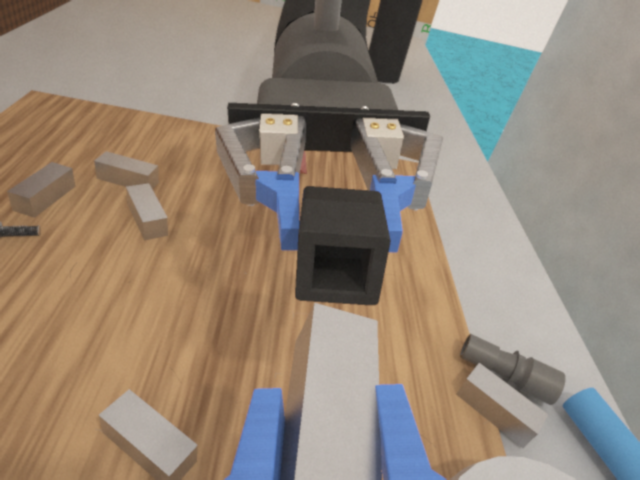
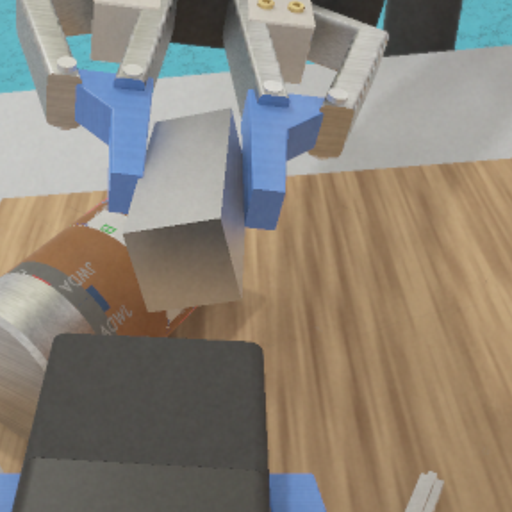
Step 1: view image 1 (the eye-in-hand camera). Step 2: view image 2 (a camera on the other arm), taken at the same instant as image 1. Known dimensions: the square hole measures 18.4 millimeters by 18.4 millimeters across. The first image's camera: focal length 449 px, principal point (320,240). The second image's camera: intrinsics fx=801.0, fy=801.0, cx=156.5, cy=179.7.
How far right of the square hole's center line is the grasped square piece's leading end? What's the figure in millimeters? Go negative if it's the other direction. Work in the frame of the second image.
2.2
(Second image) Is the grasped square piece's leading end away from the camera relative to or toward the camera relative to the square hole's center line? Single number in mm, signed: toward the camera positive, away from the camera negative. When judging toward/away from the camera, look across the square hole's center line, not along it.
1.6
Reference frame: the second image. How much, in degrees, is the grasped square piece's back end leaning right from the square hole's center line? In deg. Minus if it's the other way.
3.0
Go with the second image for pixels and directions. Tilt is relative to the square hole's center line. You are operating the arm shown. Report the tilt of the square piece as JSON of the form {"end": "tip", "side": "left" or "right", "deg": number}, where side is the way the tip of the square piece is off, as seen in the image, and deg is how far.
{"end": "tip", "side": "left", "deg": 3.0}
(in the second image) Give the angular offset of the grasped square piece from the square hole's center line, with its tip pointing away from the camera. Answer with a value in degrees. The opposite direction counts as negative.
-5.9
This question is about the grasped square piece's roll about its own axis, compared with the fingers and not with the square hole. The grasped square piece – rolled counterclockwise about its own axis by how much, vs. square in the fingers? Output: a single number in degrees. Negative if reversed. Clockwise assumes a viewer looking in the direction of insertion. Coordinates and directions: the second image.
-21.0
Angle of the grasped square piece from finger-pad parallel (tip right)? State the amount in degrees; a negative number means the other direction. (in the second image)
-4.8
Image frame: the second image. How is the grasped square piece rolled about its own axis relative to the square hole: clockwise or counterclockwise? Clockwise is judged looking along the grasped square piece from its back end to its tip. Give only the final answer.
Clockwise
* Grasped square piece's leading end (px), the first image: (334,331)
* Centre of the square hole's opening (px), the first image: (340,270)
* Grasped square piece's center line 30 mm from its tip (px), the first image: (328,436)
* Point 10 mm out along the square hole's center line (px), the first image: (341,290)
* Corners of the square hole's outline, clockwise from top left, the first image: (315,246), (371,250), (364,293), (311,289)
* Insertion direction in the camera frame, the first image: [0.02, -0.56, 0.83]
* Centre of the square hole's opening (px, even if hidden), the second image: (158,405)
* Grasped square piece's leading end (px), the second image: (182,267)
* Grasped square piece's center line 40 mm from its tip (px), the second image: (199,163)
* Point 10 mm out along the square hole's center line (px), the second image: (162,355)
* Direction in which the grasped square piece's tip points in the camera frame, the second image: [-0.12, 0.48, -0.87]
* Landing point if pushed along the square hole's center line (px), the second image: (173,399)
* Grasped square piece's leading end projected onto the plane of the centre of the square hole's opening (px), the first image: (334,266)
